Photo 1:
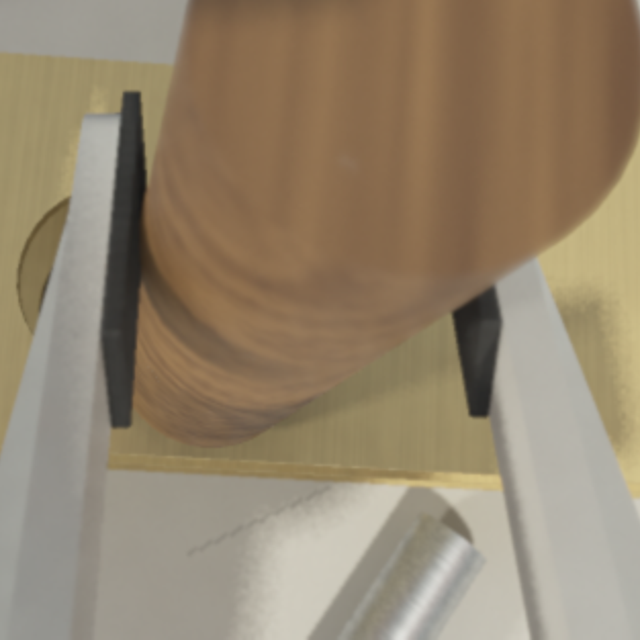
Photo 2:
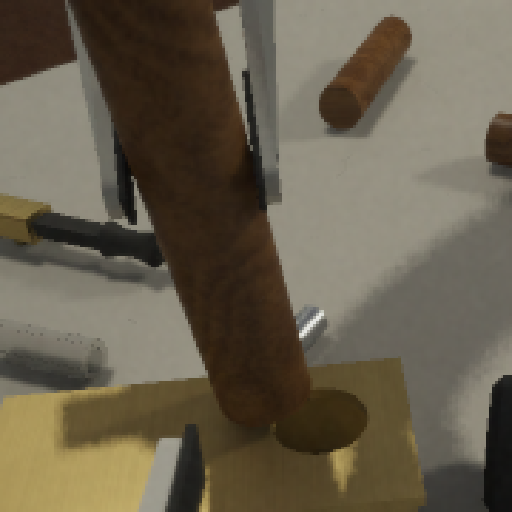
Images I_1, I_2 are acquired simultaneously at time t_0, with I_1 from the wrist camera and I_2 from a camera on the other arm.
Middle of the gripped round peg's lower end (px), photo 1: (212, 347)
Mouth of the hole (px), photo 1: (113, 277)
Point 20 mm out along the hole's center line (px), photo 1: (101, 242)
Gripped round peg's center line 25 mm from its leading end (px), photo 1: (239, 308)
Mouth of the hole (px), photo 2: (319, 419)
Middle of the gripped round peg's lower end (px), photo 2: (265, 392)
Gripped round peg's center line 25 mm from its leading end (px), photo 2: (237, 304)
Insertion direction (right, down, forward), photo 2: [0.04, 0.74, 0.67]
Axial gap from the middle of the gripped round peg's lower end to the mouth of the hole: 3.2 mm
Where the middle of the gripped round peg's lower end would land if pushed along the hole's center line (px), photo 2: (267, 402)
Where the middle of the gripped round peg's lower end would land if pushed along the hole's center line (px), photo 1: (212, 350)
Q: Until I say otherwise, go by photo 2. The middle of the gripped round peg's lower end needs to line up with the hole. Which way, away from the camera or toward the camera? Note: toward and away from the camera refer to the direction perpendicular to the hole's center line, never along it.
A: Toward
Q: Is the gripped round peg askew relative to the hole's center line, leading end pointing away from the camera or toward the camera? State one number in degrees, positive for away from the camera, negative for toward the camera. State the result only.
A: 1
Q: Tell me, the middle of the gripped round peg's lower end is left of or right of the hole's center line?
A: Left
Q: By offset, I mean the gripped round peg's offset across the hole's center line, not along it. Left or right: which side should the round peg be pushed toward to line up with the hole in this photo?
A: right
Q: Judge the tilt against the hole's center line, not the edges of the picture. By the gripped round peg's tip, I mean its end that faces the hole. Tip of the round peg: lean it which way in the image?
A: Left
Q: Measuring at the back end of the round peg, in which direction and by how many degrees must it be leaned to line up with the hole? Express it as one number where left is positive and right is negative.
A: -5°
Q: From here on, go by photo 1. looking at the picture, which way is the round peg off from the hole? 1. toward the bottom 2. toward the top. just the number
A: 1
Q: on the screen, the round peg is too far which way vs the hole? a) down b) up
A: a
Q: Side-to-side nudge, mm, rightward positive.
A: -11.3 mm
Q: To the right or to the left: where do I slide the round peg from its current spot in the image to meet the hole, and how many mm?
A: To the left, 11.3 mm
